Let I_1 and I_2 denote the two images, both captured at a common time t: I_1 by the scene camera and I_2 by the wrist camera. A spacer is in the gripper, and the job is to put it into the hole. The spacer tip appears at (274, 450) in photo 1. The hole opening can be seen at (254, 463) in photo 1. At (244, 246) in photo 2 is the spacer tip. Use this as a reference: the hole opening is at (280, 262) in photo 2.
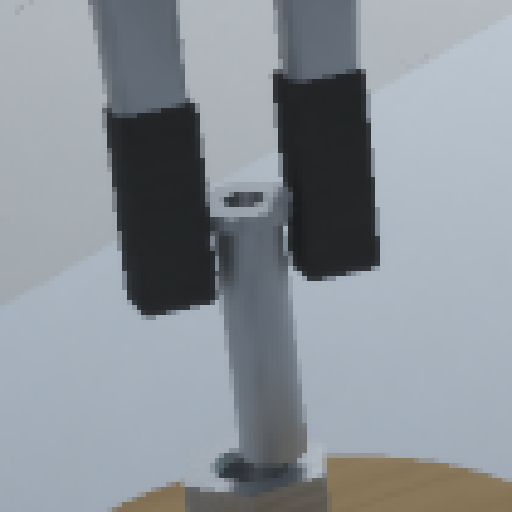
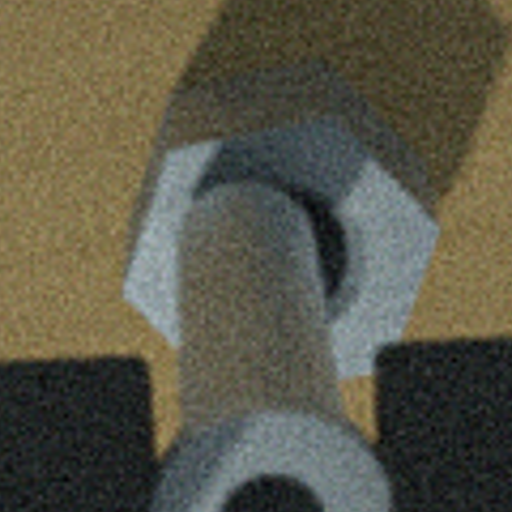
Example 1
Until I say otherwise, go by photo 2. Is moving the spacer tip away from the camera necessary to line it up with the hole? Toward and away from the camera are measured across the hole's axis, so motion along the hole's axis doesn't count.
Yes
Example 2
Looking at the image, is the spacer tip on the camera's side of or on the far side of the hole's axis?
Camera's side
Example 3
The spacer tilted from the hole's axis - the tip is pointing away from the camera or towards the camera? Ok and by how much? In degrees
Away, 1°
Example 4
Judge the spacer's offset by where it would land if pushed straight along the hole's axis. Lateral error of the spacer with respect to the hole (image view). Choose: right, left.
Left
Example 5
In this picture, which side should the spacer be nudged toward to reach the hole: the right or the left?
It should be nudged toward the right.
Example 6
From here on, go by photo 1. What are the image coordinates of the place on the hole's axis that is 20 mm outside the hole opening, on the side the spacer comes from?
(237, 308)
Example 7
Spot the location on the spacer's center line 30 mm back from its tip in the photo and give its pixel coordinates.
(246, 216)
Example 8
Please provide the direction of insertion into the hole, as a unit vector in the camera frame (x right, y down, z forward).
[0.07, 0.85, 0.52]
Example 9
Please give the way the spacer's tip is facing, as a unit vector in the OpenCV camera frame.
[0.08, 0.83, 0.55]
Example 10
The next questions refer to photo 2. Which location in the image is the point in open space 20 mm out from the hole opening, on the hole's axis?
(292, 424)
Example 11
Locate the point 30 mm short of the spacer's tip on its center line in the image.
(269, 499)
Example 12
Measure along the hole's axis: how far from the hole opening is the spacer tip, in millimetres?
2.0 mm
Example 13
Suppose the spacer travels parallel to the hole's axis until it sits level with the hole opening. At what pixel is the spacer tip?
(243, 232)
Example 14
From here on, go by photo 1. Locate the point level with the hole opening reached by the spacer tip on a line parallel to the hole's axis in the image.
(276, 465)
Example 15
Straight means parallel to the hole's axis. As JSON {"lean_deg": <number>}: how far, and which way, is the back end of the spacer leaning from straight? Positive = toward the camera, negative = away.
{"lean_deg": 2}
